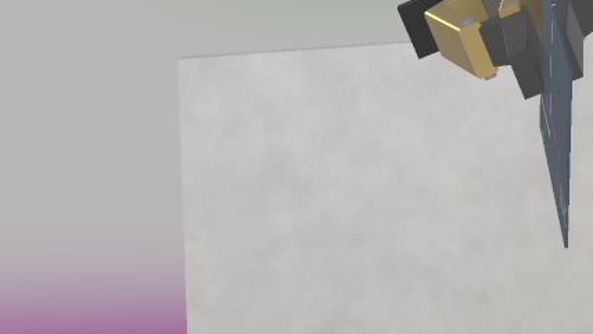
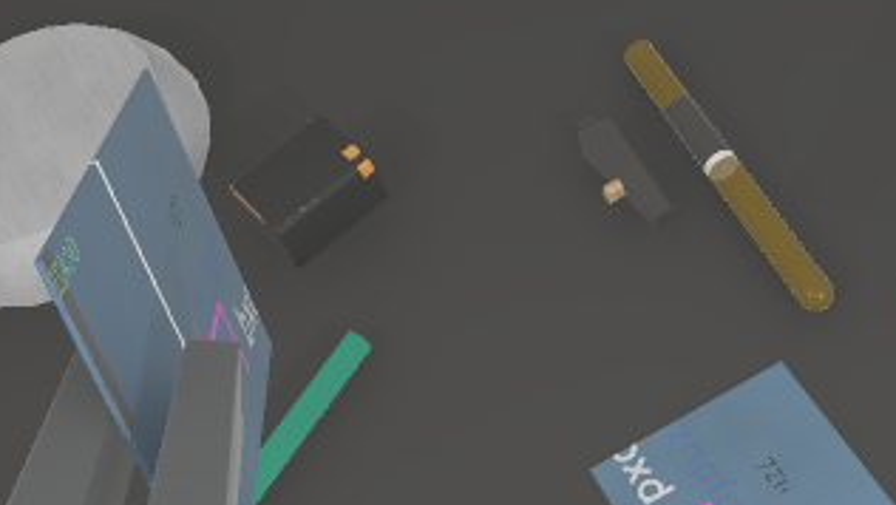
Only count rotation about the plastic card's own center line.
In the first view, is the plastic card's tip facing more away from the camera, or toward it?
toward
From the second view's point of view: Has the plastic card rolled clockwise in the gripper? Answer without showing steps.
no
